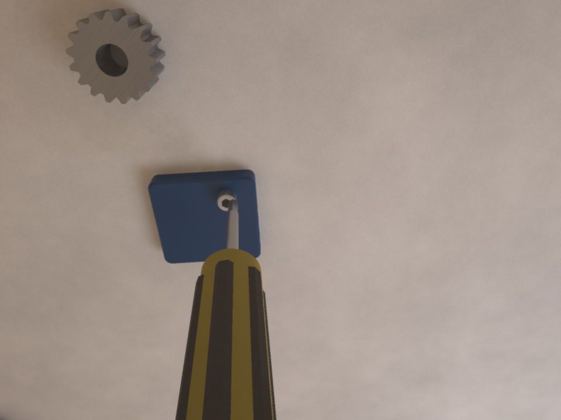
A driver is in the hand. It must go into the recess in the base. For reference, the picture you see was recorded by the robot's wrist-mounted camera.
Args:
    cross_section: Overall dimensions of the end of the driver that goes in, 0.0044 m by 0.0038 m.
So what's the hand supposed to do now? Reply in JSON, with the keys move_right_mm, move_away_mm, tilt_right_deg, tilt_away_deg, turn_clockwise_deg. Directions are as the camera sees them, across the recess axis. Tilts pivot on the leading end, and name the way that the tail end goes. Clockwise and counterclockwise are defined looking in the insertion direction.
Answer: {"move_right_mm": -2.8, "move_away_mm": 3.0, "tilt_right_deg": -2, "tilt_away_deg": 3, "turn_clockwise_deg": -1}

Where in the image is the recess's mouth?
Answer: (226, 203)

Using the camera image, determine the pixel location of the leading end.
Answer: (233, 203)

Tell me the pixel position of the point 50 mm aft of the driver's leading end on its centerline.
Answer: (231, 279)

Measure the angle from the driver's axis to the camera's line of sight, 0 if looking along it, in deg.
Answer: 27°

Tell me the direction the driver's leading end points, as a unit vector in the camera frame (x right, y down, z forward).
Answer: [-0.08, -0.47, 0.88]

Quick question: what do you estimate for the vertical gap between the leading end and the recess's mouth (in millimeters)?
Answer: 4.5 mm

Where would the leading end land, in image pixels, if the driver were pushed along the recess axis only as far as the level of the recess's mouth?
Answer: (233, 198)

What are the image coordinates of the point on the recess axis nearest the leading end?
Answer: (225, 208)

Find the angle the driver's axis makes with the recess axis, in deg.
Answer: 3°
